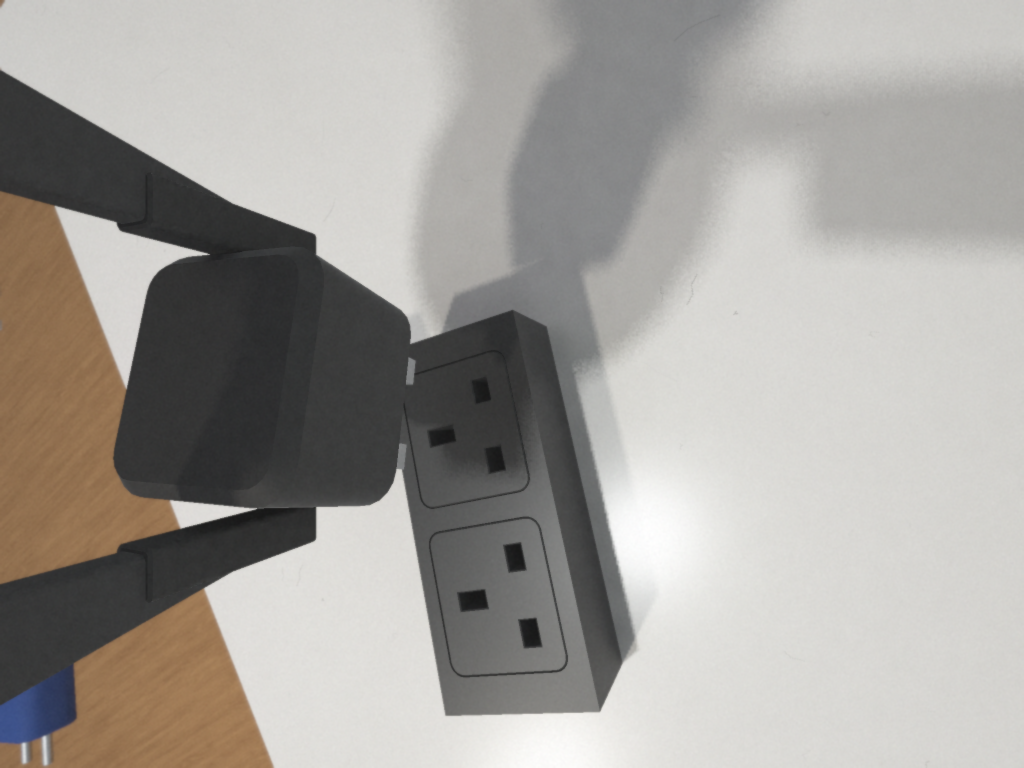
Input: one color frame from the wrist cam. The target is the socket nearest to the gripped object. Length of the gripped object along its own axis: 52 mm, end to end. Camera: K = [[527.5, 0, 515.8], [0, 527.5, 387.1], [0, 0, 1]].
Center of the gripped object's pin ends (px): [372, 413]
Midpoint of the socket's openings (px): [461, 430]
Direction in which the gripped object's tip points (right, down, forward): [0.31, 0.20, 0.93]
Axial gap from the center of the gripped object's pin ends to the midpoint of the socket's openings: 34 mm
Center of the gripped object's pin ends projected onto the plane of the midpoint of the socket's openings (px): [439, 414]

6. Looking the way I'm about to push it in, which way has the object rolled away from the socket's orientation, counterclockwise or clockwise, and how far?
Clockwise, 14°.

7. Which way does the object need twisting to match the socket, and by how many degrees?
Counterclockwise, 14°

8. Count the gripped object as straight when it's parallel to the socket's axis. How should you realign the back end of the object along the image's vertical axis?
Tilt it down

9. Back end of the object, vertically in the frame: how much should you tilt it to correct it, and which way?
8°, down

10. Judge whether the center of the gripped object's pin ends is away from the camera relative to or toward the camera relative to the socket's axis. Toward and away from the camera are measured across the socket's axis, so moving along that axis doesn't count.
Away

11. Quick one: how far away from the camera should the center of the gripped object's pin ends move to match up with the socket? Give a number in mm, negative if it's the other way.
-8

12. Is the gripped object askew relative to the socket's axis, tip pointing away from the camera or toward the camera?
Away

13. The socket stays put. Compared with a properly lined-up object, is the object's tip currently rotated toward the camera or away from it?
The tip is rotated 4° away from the camera.

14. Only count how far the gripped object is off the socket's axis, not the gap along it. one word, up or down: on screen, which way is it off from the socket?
up

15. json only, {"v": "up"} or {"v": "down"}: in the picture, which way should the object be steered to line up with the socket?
{"v": "down"}
